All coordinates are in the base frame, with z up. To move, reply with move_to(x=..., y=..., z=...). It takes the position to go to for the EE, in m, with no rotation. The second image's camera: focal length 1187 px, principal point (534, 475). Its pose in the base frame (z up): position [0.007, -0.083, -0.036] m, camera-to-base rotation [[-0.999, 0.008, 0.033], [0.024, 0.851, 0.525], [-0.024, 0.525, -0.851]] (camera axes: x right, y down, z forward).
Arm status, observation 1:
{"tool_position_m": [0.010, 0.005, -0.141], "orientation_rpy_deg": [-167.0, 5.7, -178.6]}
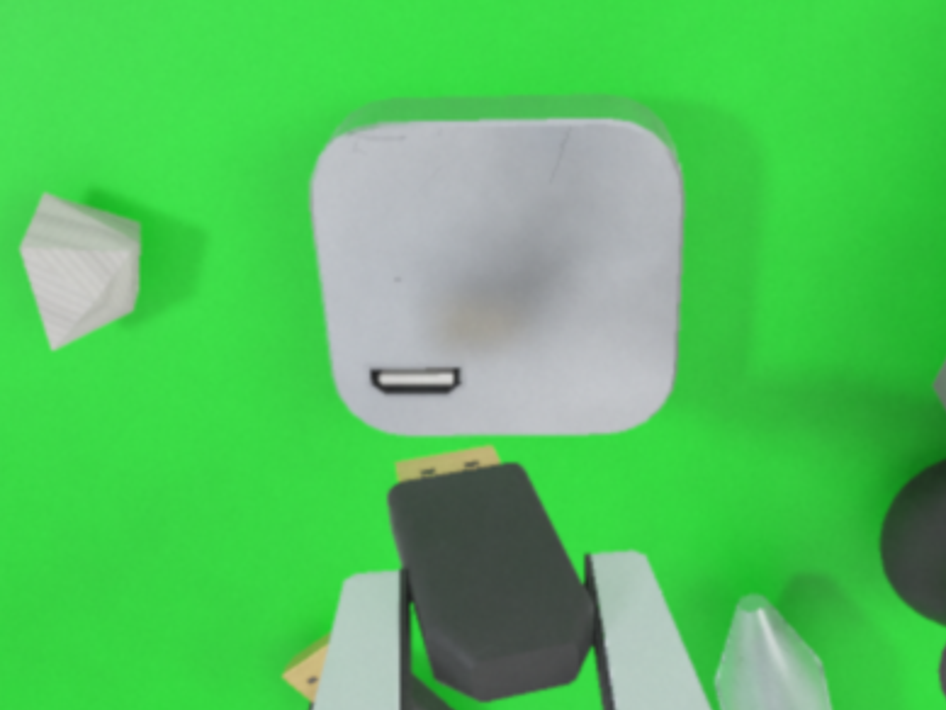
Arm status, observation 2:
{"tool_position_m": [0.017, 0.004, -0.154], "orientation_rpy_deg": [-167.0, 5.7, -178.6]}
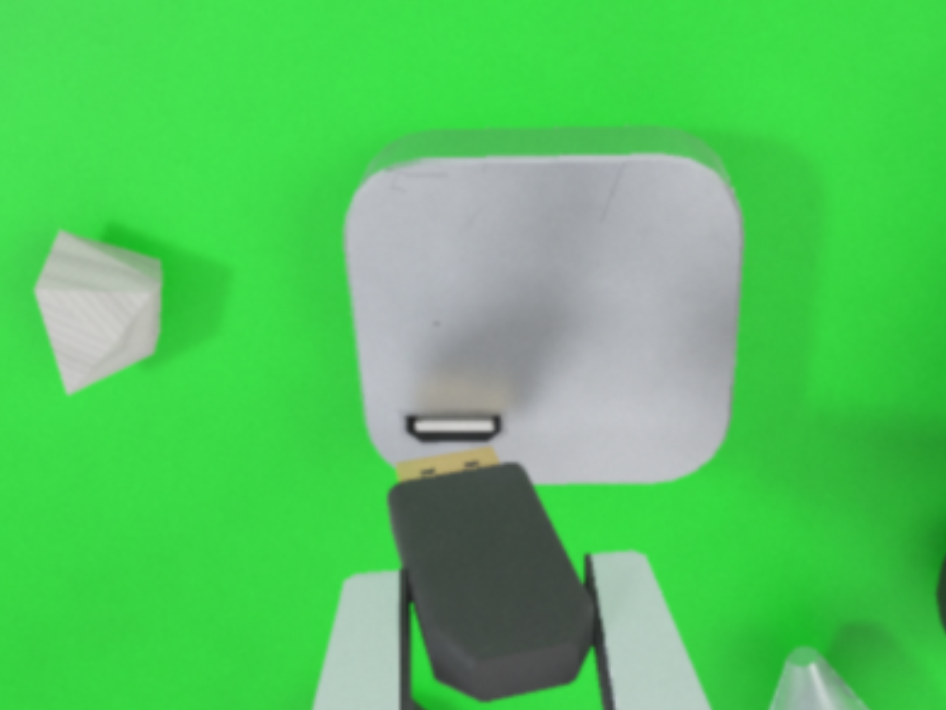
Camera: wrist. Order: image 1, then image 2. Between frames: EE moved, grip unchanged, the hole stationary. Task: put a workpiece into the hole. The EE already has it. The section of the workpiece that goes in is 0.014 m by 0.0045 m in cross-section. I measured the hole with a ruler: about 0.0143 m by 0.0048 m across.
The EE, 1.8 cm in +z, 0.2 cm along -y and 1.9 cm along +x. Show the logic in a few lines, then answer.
Now at [0.017, 0.004, -0.154]
Move by [0.019, -0.002, 0.018]
x: 0.017 + 0.019 = 0.036
y: 0.004 - 0.002 = 0.002
z: -0.154 + 0.018 = -0.136
=> move_to(x=0.036, y=0.002, z=-0.136)
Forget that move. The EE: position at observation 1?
[0.010, 0.005, -0.141]
